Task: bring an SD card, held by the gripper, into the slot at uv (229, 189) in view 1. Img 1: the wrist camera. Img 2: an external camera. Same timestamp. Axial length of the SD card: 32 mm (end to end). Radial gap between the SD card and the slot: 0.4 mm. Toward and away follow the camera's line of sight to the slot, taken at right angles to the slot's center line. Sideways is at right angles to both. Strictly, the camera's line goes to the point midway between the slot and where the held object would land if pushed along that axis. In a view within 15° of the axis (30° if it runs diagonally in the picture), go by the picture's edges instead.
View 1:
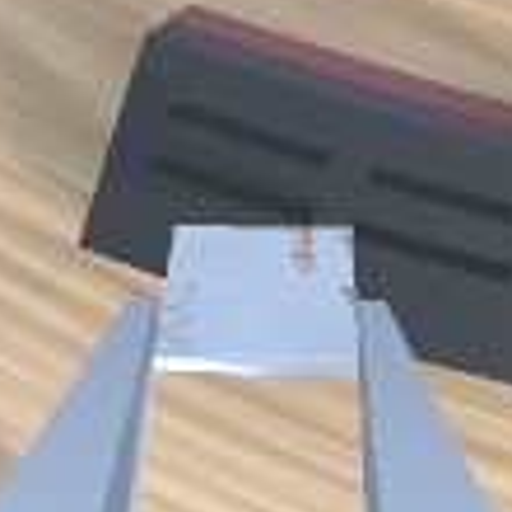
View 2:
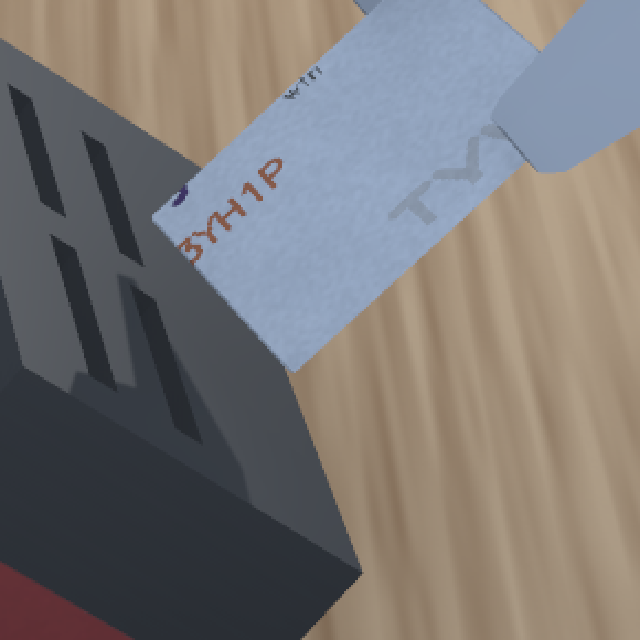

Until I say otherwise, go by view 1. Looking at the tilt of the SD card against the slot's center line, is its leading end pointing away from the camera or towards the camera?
Towards

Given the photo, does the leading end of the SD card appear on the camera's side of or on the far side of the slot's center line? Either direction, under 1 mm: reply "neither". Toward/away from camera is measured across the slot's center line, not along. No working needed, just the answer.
Far side

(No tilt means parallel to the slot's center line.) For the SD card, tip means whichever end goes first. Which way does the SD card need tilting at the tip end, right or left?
Right

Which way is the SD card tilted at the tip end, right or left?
Left

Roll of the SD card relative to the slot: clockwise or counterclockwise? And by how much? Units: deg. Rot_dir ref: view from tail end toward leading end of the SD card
Counterclockwise, 16 degrees

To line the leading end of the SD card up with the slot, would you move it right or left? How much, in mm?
Left, 7 mm

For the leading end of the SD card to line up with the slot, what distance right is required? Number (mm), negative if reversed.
-7
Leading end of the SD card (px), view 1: (263, 232)
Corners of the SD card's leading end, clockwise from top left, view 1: (175, 223), (350, 227), (350, 239), (176, 236)
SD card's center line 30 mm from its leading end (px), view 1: (256, 357)
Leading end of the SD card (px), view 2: (219, 294)
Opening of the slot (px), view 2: (164, 361)
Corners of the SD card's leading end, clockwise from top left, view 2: (149, 218), (162, 231), (292, 374), (279, 361)
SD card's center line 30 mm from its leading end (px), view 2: (490, 43)
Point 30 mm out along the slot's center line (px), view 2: (404, 84)
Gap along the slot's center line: 5 mm
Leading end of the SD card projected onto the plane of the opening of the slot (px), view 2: (179, 339)
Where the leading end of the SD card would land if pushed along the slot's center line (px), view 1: (268, 223)

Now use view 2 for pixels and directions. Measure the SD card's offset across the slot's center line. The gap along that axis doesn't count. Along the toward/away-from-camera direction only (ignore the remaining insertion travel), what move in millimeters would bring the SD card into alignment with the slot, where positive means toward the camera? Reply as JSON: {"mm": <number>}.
{"mm": 7}

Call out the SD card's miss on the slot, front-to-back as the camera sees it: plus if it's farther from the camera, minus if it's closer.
+7 mm

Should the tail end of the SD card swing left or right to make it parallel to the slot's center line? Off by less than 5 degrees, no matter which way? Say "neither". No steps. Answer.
Left

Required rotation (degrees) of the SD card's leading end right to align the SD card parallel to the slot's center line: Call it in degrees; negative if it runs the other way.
+7
